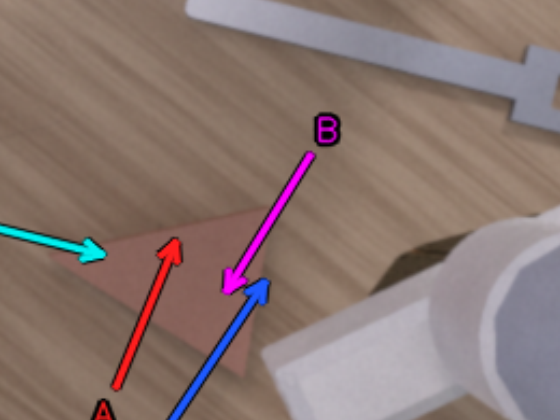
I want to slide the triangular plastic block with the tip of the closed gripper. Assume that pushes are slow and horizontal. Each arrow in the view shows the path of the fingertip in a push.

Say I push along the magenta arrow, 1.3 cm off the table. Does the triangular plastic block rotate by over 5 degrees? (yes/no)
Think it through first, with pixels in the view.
The push goes from [310, 155] to [227, 290].
In the view, it goes mostly down.
The center of mass is at [186, 278].
The push's line passes right of the center of mass.
Pushing down, right of the center of mass, turns it clockwise.
Answer: yes
